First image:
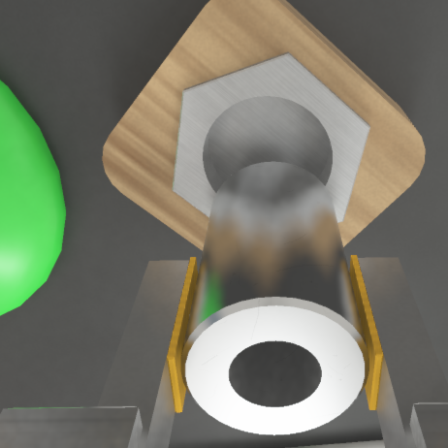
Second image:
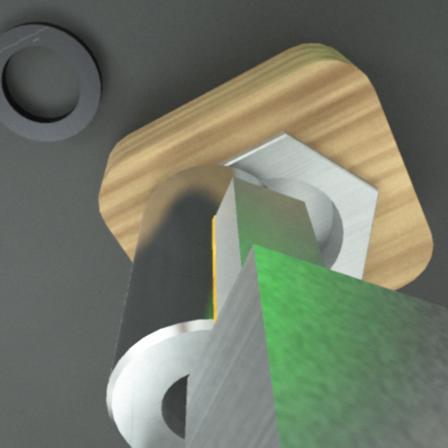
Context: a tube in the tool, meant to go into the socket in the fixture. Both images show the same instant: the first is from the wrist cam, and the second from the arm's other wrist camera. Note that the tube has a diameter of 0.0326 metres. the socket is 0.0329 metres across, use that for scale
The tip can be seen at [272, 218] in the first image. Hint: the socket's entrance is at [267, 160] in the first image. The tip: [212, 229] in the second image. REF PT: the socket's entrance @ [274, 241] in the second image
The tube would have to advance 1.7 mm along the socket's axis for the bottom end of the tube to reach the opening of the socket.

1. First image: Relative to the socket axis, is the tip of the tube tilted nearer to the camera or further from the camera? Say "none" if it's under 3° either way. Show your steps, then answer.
Tip at [272, 218]
50 mm back along its center line: [274, 360]
If it were straight, that would be at [264, 352]
The difference has a component of 7.2 px further from the camera
At about 4.31 px/mm, that's 7.2 / 4.31 = 1.7 mm
Its rear end leans asin(1.7 / 50) = 2° that way, so its tip points nearer to the camera
Final answer: none
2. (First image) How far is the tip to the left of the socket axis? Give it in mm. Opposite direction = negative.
-2.6
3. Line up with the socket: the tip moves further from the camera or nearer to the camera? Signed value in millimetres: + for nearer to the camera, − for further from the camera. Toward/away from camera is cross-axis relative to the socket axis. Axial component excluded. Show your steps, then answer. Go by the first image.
The first image: tip at [272, 218], socket at [267, 160]
The second image: tip at [212, 229], socket at [274, 241]
Let g be the gap along the axis, d the offset away from the first image's camera, and s the offset to the right in the first image
s ≈ 2.6 mm
In the first image it looks 15.0 mm out along the axis: 0.37 g + 0.93 d - 0.03 s = 15.0
In the second image it looks -6.6 mm out along the axis: 0.52 g - 0.59 d + 0.62 s = -6.6
Solving: g = 1.8 mm, d = 15.5 mm
Final answer: 15.5
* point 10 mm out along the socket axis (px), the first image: [265, 176]
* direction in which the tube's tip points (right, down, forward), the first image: [0.00, -0.48, 0.87]
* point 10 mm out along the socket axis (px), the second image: [281, 263]
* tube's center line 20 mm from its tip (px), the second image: [212, 279]
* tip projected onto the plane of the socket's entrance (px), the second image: [211, 226]
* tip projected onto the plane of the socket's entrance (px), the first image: [272, 215]
